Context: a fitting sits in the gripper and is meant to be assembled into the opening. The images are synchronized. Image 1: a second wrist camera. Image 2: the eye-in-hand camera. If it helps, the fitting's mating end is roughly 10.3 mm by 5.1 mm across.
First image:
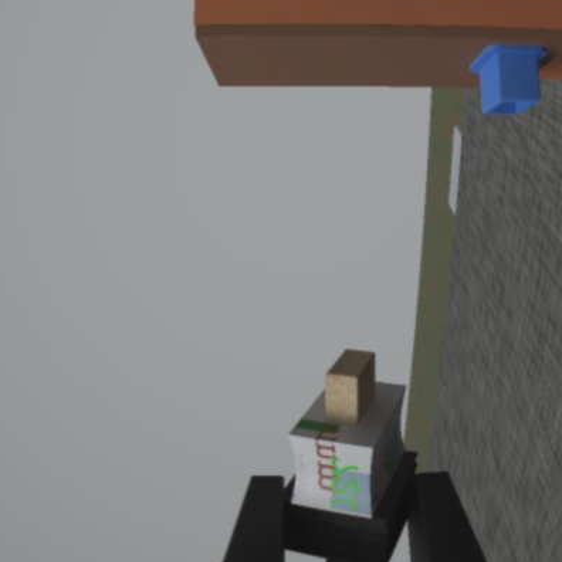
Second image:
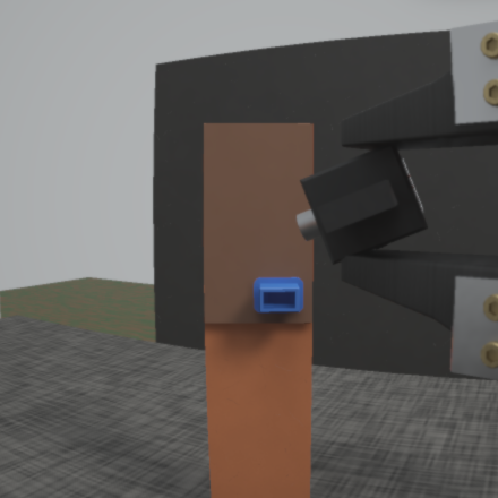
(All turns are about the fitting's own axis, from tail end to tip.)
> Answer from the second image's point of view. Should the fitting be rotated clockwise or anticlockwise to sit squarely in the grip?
clockwise
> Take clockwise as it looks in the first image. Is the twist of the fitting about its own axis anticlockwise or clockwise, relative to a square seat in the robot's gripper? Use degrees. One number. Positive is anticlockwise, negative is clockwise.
-21
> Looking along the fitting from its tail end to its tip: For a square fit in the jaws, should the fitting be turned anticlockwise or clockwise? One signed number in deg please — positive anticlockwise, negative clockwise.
-21
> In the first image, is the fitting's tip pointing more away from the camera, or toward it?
toward
